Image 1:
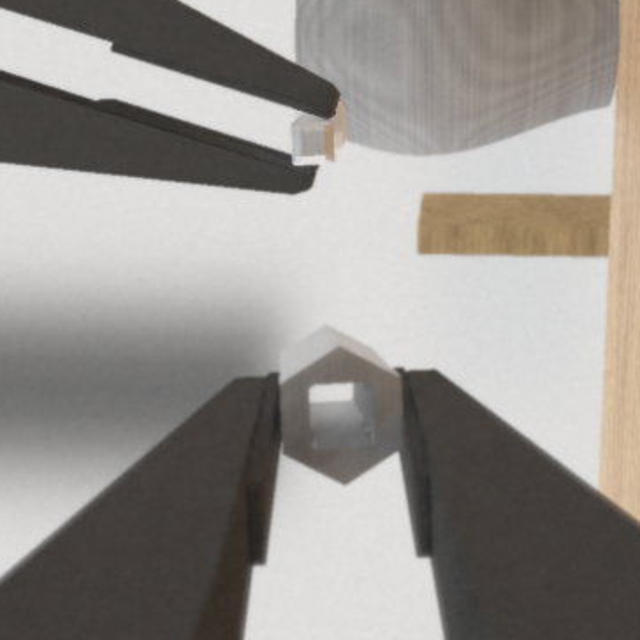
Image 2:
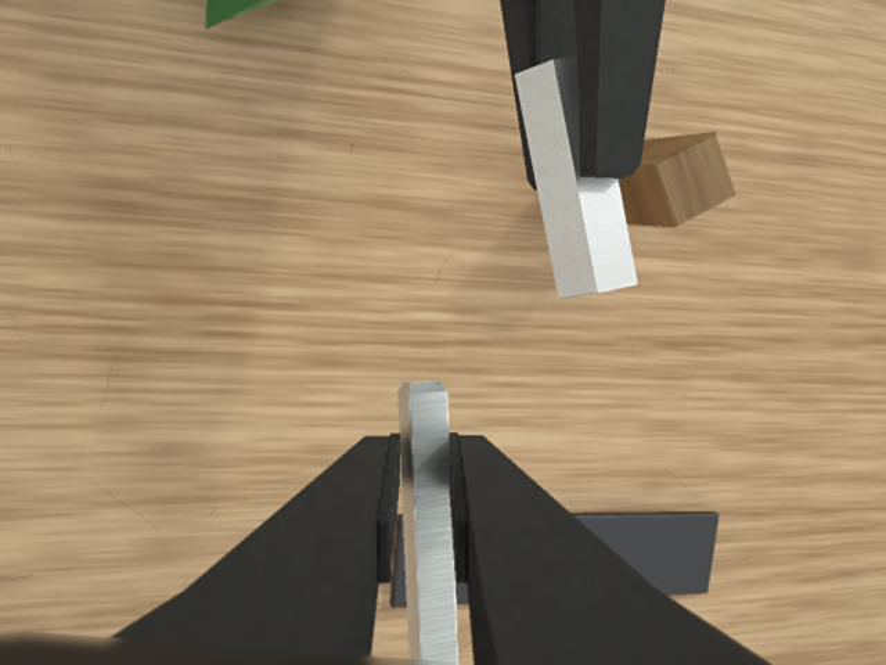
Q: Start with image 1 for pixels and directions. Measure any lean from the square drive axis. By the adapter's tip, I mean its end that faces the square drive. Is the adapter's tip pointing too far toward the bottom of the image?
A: Yes
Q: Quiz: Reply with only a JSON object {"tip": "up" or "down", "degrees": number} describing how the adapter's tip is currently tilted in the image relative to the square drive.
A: {"tip": "down", "degrees": 8.9}
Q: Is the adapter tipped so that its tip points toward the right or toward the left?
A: Its tip points toward the left.
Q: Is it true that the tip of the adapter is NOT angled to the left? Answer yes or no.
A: no
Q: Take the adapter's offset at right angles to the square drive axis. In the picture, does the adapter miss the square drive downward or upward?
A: It misses downward in the picture.
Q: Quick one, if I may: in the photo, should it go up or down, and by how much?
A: Up, 32.0 mm
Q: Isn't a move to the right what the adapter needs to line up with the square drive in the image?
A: No
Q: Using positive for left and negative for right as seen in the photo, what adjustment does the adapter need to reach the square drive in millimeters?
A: +2.1 mm
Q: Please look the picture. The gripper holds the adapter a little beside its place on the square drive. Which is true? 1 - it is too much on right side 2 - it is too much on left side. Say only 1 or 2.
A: 1
